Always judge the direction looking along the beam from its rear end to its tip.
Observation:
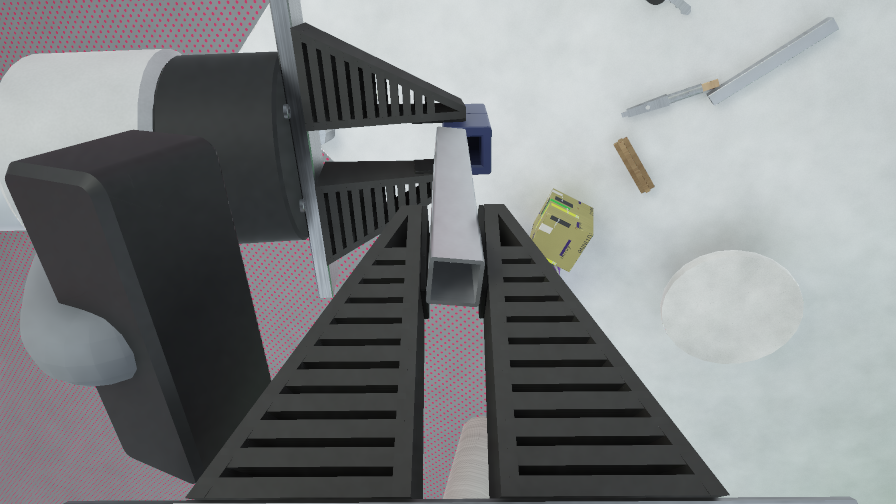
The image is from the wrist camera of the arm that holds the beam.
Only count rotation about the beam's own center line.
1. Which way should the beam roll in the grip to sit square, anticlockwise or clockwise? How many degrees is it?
anticlockwise, 6°
